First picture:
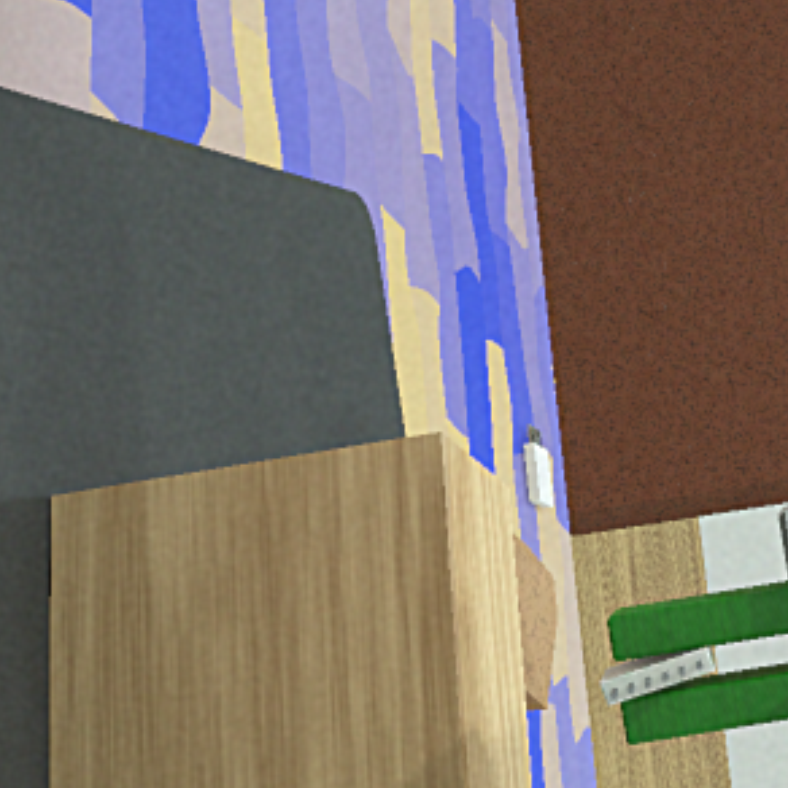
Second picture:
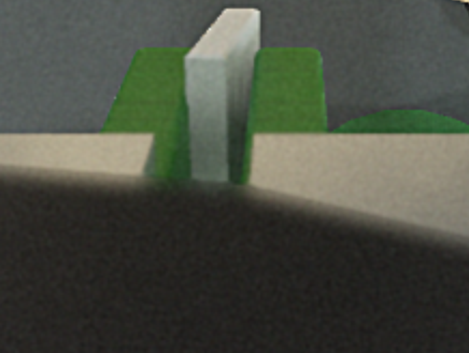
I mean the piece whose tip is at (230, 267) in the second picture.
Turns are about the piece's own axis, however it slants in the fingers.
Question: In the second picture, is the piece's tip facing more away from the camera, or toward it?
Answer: Away

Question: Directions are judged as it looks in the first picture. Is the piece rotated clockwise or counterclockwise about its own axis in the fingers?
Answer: Counterclockwise

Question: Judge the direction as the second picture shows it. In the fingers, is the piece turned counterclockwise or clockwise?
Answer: Clockwise

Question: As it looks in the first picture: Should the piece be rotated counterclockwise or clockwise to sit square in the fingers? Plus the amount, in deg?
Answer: Clockwise, 9°
